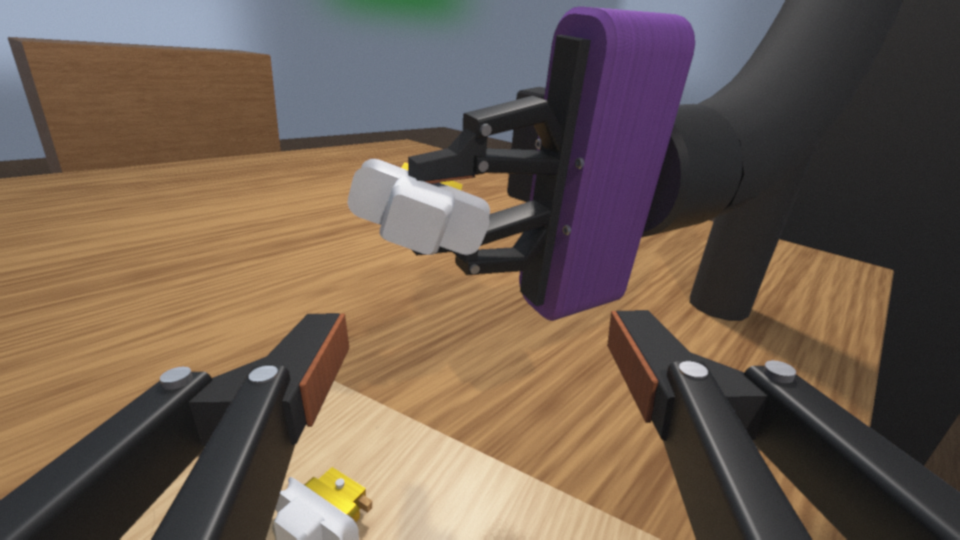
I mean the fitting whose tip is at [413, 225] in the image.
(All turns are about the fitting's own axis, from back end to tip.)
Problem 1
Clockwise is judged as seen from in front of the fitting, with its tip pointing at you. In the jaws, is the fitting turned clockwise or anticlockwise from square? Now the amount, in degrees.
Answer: clockwise, 17°
